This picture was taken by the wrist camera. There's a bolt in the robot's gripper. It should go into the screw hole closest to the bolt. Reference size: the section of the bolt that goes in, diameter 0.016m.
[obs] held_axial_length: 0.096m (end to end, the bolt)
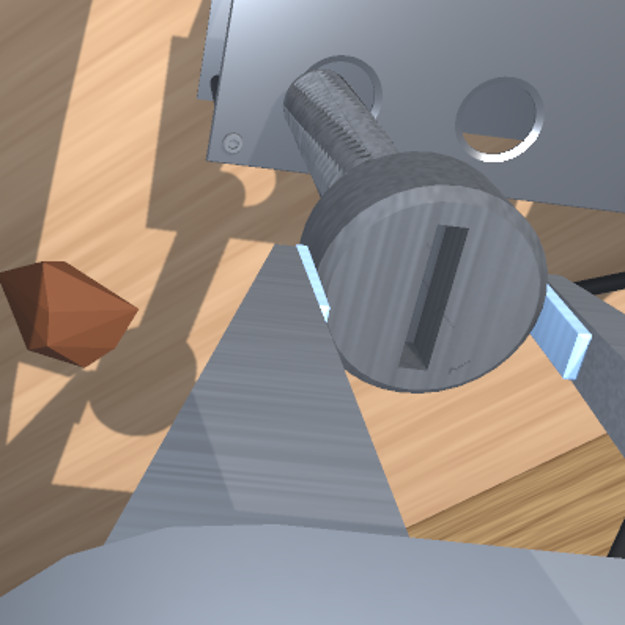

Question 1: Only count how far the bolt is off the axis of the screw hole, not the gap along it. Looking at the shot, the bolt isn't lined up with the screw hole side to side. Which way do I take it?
Right
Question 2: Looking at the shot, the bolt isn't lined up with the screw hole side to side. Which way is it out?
Left
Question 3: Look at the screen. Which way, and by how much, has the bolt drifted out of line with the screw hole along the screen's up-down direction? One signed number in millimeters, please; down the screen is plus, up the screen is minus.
-1.1 mm
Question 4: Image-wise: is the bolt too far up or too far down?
Too far up
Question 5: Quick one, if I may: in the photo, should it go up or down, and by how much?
Down, 1.1 mm
